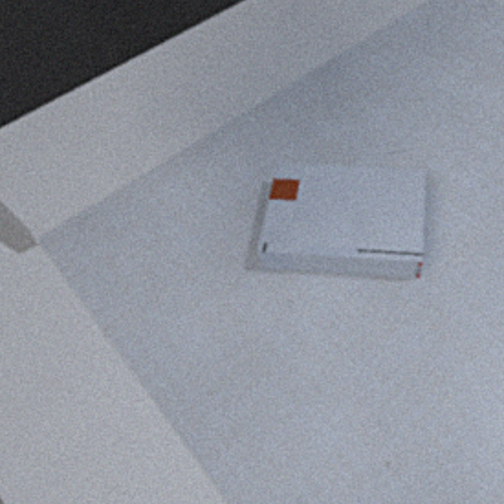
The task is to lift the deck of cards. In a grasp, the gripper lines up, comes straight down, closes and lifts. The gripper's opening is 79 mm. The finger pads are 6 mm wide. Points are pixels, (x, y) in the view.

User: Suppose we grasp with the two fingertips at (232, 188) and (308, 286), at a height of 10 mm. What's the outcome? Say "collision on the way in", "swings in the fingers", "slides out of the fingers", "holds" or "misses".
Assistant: slides out of the fingers
